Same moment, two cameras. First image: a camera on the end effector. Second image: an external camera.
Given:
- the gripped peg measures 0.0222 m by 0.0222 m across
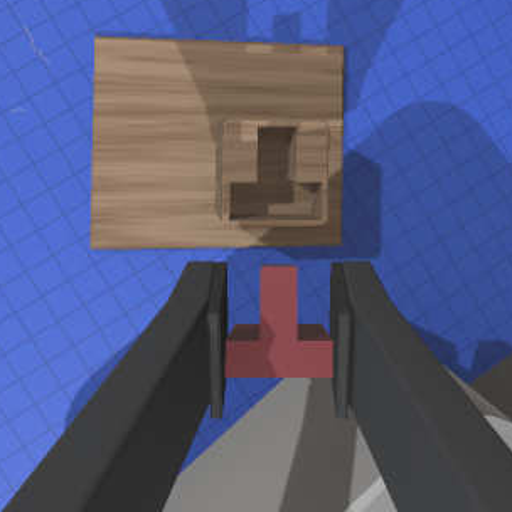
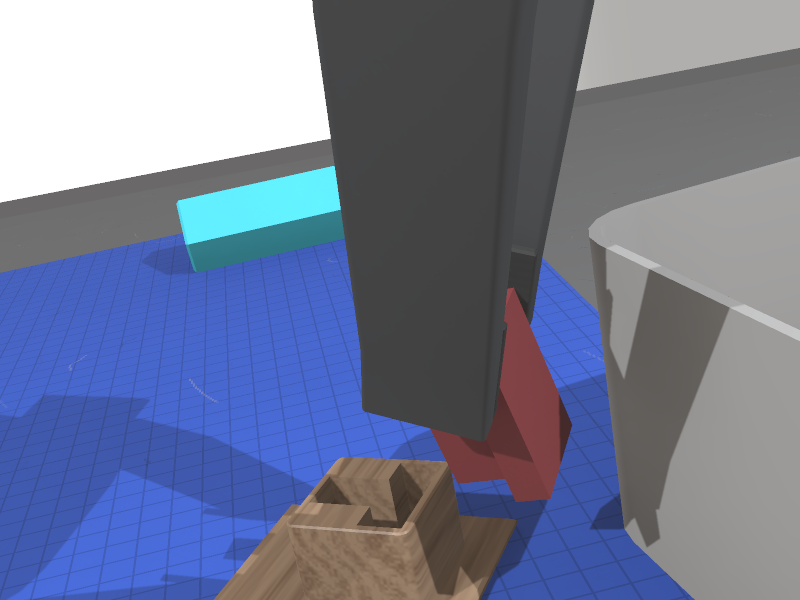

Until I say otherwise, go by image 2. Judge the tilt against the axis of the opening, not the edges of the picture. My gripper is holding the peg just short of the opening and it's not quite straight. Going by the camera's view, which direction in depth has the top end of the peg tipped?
Toward the camera

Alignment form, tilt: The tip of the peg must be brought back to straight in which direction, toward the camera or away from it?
The tip must be brought back 5° toward the camera.

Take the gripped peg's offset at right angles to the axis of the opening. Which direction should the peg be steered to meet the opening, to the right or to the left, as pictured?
It should be steered to the left.

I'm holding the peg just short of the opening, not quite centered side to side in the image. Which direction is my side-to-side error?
Rightward.

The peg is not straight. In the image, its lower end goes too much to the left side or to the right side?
right

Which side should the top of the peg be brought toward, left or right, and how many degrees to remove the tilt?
Right, 14°

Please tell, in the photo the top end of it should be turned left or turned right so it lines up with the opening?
right

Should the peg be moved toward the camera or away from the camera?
away from the camera
